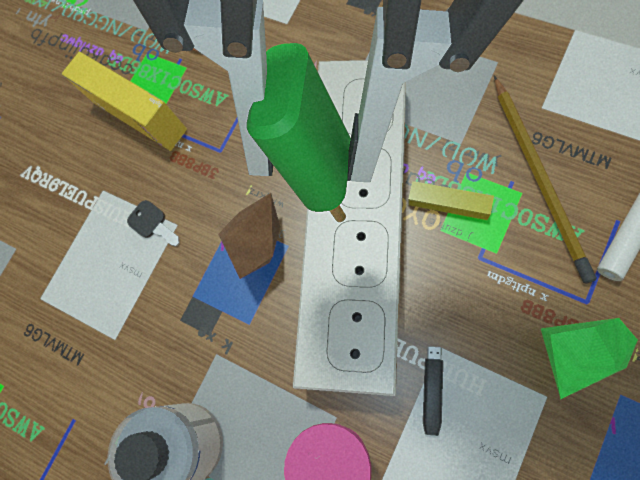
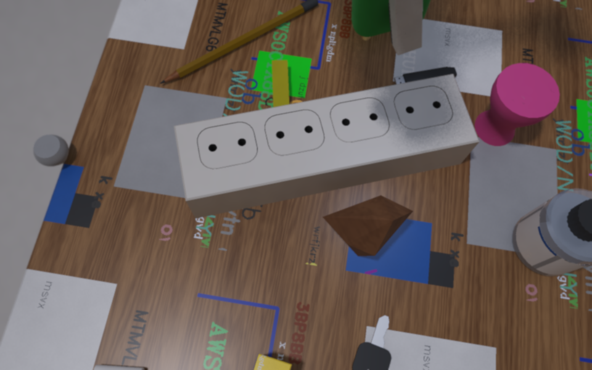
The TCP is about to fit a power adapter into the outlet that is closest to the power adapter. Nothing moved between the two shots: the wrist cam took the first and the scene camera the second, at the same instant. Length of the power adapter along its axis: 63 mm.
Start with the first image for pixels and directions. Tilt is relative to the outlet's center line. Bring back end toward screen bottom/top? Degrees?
Toward screen bottom, 10.7°

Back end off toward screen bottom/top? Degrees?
Toward screen top, 10.7°

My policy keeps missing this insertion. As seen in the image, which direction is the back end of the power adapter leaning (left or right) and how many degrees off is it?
Left, 11.5 degrees

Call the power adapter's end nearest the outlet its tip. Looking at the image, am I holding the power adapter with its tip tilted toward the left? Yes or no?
No

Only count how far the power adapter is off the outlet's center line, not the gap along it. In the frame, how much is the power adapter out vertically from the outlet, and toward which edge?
1 mm, toward the top edge
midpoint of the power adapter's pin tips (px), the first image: x=343, y=195
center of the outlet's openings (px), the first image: x=360, y=253
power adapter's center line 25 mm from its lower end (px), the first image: x=320, y=159
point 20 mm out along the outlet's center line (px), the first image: x=357, y=244
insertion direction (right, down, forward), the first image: [0.15, 0.25, 0.96]
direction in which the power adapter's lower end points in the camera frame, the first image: [0.34, 0.42, 0.84]
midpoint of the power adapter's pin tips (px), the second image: x=385, y=31
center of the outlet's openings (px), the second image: x=359, y=119
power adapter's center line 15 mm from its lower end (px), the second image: x=387, y=18
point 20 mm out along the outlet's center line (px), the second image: x=364, y=104
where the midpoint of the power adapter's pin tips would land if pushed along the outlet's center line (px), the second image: x=358, y=119
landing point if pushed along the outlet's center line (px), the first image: x=361, y=251

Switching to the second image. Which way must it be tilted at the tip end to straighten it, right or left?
left

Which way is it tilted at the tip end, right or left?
right
